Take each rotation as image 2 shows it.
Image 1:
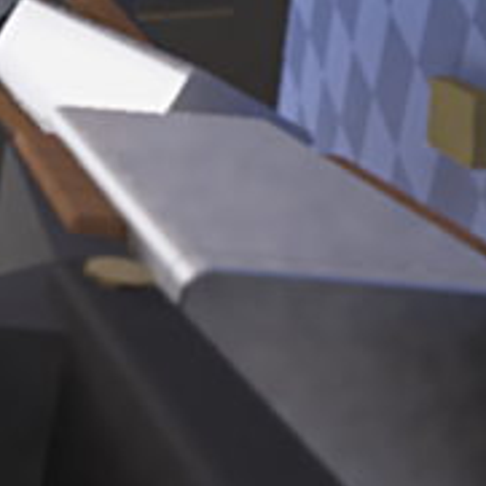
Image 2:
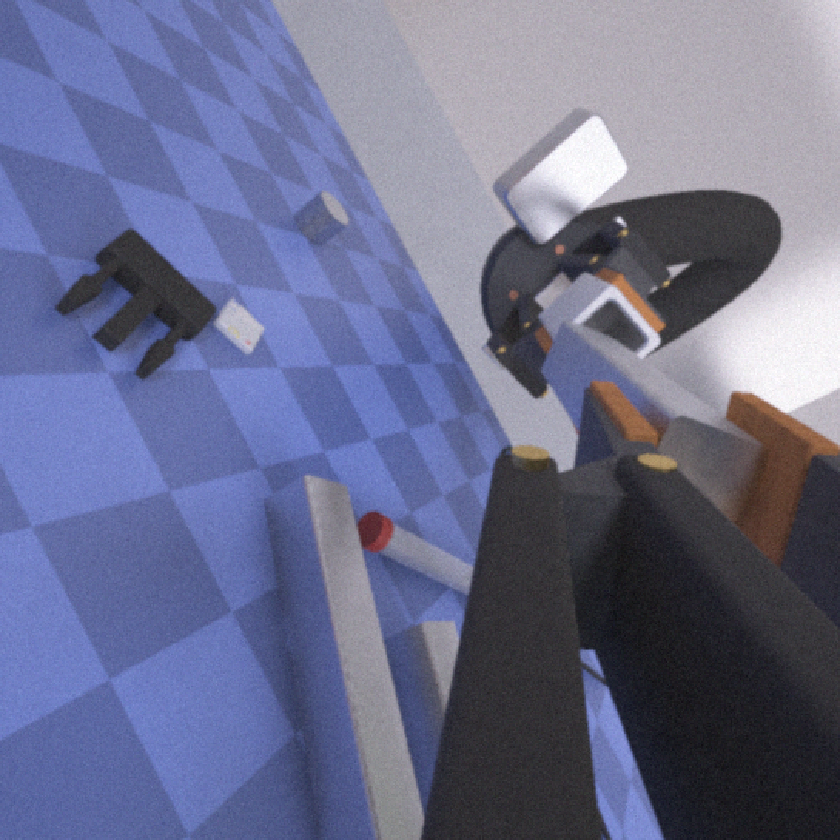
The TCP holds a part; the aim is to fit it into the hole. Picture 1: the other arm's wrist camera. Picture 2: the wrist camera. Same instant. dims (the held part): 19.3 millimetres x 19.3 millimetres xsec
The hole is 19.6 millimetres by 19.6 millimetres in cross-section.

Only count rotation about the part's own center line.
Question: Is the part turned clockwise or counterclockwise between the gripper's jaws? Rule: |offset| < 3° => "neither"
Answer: clockwise
